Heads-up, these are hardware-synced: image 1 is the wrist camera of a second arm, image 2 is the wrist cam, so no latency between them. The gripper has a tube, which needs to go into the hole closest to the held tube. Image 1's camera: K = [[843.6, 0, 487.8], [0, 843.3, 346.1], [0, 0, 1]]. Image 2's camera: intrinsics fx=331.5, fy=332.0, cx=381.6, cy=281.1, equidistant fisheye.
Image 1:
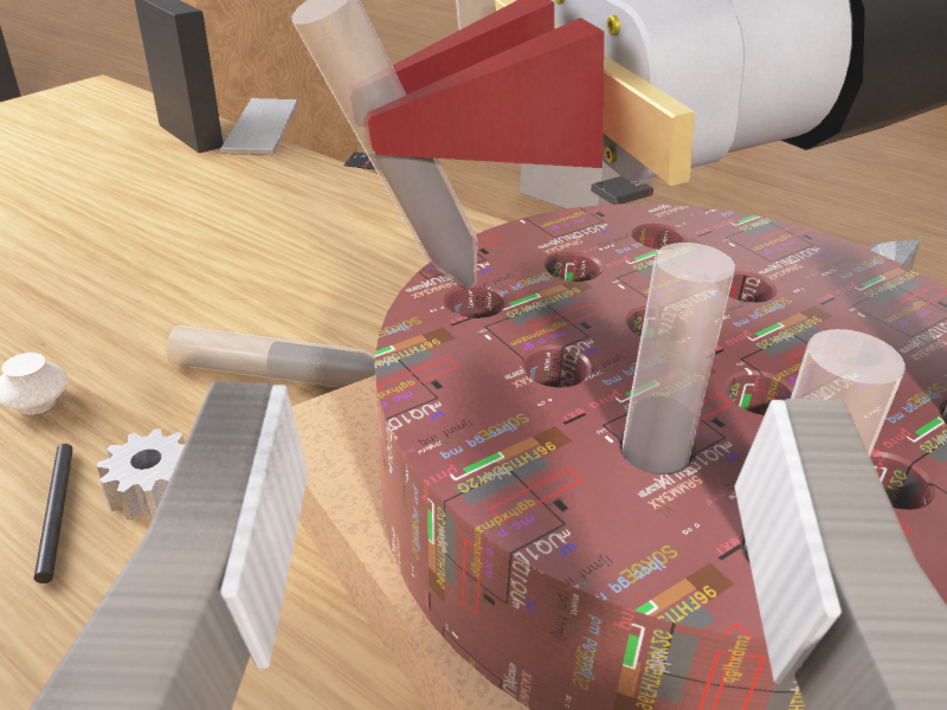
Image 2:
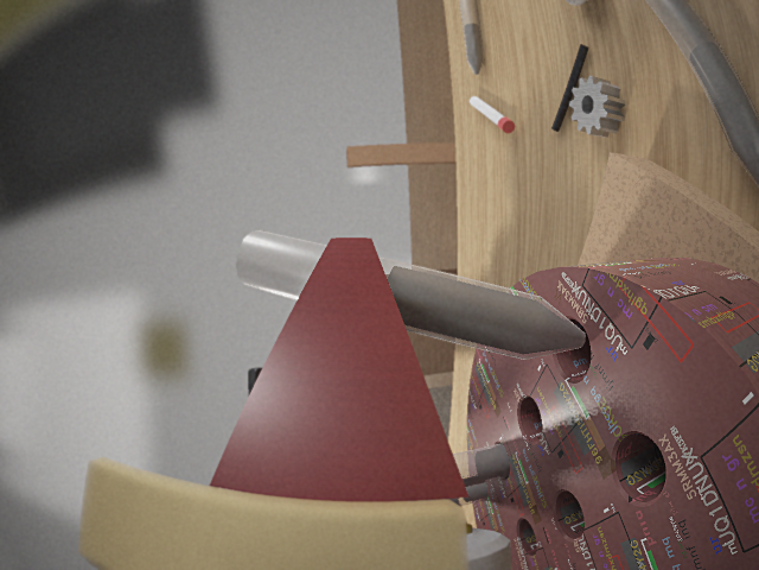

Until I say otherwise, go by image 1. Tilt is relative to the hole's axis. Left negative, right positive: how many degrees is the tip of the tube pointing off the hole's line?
23°
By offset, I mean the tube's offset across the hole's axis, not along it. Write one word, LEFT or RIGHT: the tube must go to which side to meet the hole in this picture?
RIGHT
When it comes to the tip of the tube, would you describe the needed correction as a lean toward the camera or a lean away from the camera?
Toward
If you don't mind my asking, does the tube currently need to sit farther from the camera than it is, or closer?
closer
